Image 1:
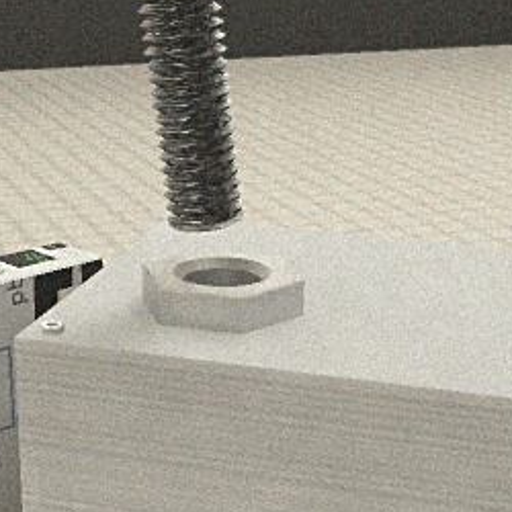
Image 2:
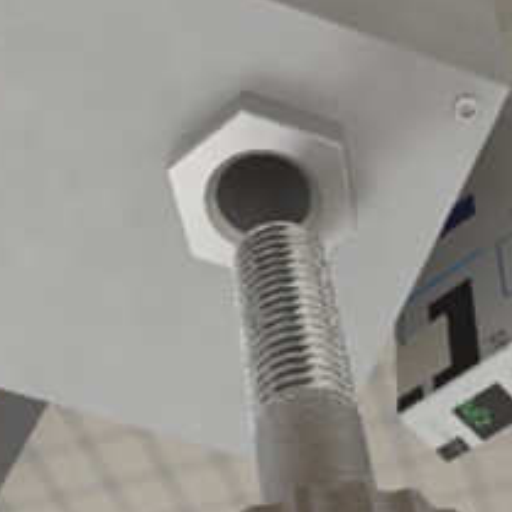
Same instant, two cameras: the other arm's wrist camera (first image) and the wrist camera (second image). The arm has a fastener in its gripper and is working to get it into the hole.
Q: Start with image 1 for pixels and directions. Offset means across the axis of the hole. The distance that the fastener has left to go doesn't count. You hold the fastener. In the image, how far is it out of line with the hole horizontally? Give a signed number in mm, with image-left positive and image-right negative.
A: +3.3 mm
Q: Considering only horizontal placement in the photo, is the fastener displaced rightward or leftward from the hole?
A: It's displaced leftward.
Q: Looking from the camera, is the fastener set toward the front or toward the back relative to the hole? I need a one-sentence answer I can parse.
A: It is set toward the back.
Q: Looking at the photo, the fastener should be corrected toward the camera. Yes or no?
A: Yes
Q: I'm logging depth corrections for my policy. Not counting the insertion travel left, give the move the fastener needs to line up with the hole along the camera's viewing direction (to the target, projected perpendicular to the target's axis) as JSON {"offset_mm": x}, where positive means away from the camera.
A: {"offset_mm": -5.4}
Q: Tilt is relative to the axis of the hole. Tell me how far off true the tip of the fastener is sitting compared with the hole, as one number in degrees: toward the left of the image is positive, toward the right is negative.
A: -8°
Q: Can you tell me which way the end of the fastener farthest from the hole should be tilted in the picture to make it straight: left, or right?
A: Right
